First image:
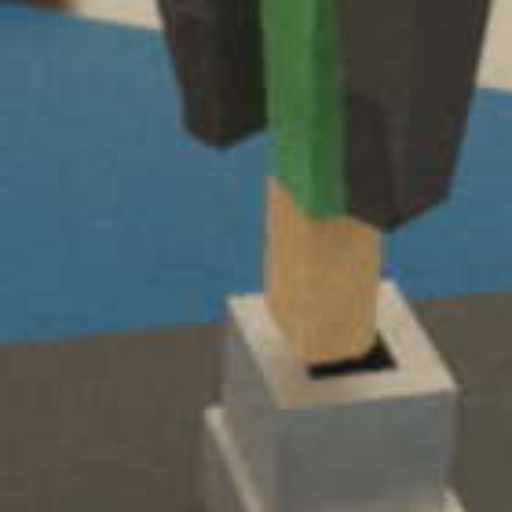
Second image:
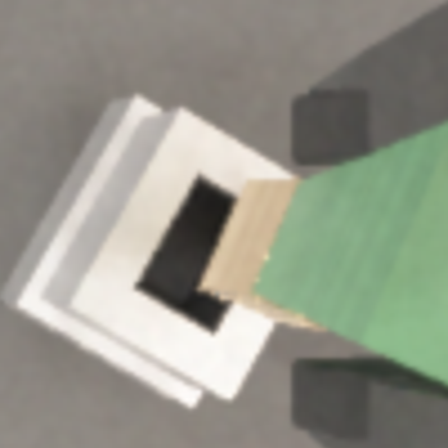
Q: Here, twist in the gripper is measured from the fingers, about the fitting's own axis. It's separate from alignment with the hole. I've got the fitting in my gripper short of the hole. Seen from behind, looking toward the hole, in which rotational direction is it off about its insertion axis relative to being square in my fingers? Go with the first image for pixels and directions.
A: Clockwise

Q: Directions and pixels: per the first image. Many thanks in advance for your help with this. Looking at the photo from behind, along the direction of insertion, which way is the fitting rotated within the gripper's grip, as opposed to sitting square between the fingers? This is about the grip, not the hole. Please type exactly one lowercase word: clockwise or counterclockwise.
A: clockwise

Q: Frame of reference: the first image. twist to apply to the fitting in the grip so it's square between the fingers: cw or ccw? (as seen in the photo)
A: ccw

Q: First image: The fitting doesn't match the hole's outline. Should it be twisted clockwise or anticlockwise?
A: clockwise

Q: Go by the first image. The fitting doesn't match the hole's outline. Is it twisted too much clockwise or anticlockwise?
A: anticlockwise

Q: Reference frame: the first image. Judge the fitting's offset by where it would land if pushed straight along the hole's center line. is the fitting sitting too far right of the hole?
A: no

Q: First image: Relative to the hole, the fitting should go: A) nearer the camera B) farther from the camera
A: B

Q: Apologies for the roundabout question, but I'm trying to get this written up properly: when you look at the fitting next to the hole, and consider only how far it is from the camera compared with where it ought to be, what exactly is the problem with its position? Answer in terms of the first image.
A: It's too close to the camera
